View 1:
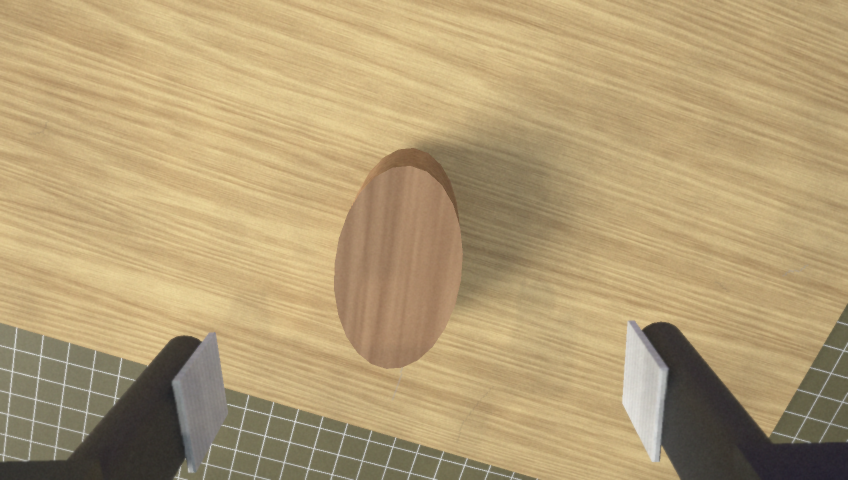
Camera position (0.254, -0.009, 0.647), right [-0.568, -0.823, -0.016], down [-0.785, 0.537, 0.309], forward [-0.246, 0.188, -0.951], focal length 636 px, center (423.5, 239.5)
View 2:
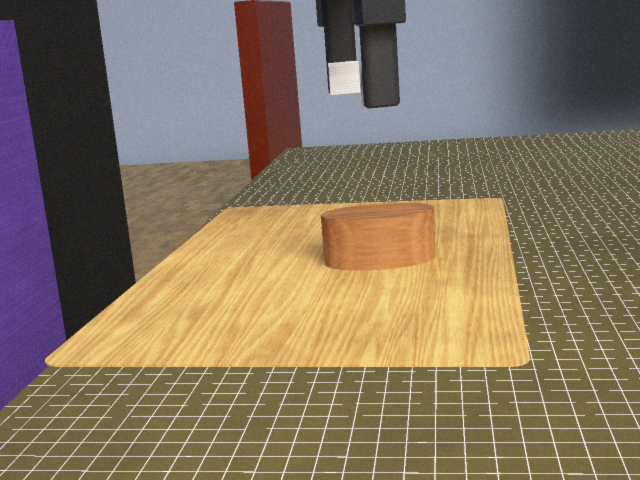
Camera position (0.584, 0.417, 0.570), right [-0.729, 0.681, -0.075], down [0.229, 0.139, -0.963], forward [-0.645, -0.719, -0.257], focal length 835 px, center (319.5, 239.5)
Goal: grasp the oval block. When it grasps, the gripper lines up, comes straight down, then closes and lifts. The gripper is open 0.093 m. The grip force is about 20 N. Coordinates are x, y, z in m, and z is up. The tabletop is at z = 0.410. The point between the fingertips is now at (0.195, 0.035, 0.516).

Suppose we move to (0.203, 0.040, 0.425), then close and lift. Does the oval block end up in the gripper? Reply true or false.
true

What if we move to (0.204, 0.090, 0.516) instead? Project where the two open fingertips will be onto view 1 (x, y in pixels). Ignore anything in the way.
(26, 458) and (403, 449)

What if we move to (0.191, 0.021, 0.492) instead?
(301, 313) and (652, 303)
